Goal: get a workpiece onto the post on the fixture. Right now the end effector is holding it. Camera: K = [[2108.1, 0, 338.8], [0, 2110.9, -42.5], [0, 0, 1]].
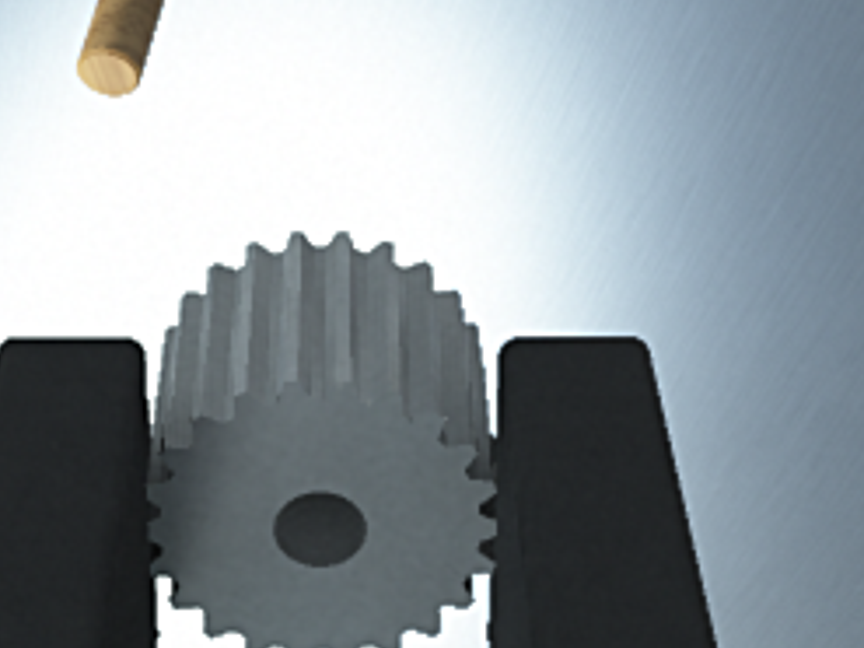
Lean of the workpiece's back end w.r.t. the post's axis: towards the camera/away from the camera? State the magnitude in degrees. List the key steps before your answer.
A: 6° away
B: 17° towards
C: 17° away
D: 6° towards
Leading end at [322, 367]
10 mm back along its center line: [320, 462]
If it were straight, that would be at [300, 491]
The difference has a component of 27.7 px towards the camera
At about 9.55 px/mm, that's 27.7 / 9.55 = 2.9 mm
Its back end leans asin(2.9 / 10) = 17° that way, so its leading end points away from the camera
Final answer: B
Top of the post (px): [107, 76]
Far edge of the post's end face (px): [103, 99]
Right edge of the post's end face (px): [140, 84]
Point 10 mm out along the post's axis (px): [77, 172]
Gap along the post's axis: 22.2 mm
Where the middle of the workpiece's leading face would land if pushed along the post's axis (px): [363, 133]
